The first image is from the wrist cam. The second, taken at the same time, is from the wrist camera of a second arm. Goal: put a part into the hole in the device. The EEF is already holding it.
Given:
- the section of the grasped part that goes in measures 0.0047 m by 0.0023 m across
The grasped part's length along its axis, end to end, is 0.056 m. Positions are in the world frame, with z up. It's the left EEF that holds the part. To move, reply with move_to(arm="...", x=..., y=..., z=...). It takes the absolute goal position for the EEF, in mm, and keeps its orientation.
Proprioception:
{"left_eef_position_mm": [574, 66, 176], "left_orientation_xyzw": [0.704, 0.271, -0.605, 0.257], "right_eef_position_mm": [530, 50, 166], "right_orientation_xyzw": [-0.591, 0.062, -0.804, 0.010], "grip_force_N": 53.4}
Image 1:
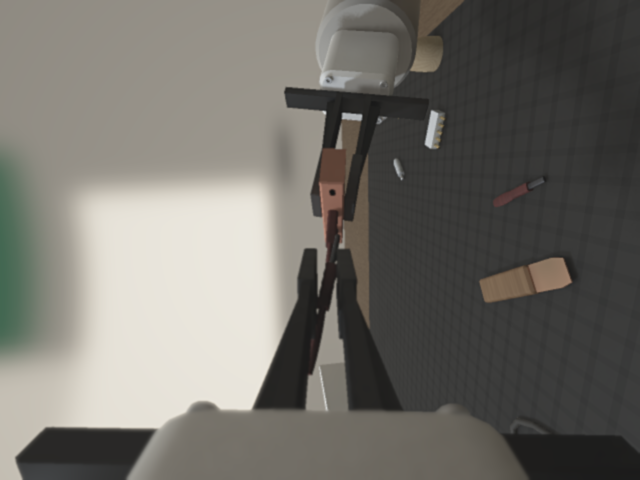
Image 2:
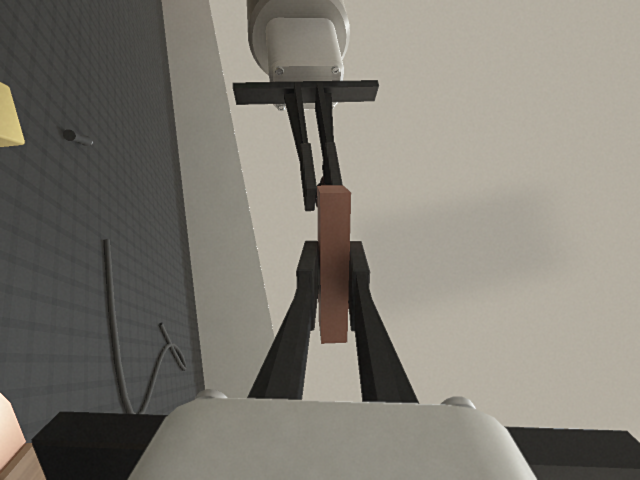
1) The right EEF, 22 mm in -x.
move_to(arm="right", x=508, y=50, z=166)

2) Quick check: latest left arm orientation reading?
[0.704, 0.271, -0.605, 0.257]
